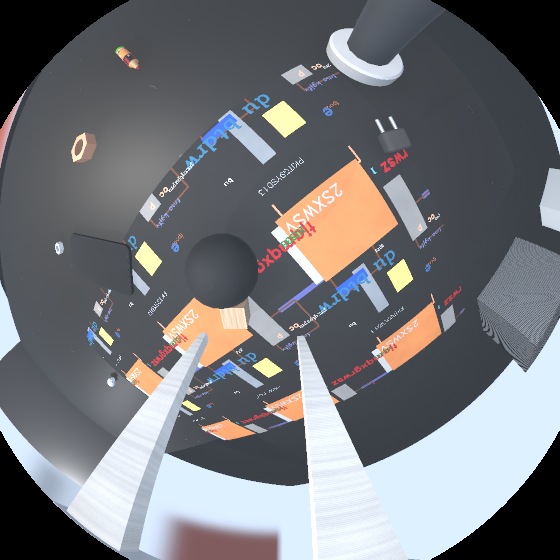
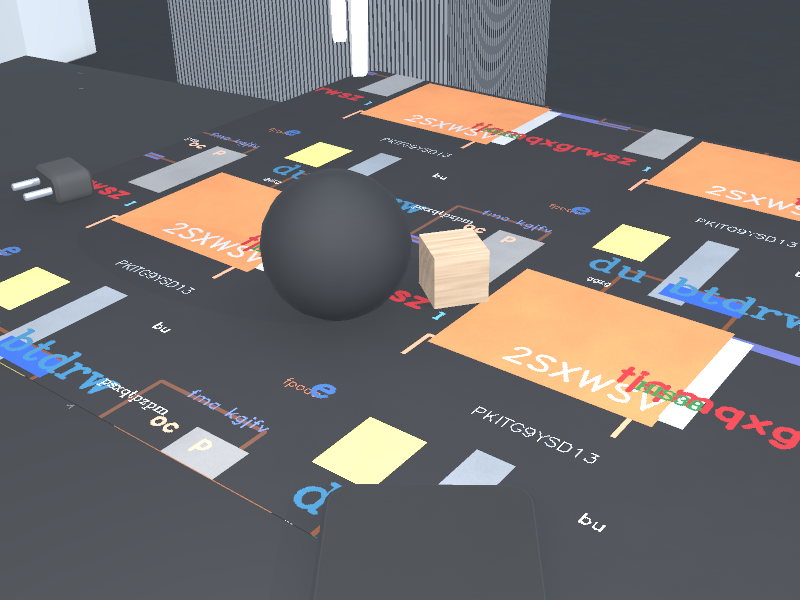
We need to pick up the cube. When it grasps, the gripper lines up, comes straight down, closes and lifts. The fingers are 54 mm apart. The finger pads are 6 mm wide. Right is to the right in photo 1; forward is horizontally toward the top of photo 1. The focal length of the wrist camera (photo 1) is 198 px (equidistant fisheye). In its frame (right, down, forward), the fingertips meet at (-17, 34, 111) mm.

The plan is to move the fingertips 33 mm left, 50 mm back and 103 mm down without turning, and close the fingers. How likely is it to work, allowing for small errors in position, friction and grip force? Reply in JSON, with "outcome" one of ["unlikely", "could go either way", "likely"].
{"outcome": "likely"}

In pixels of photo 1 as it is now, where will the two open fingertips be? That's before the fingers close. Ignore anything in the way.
(215, 314) and (260, 315)
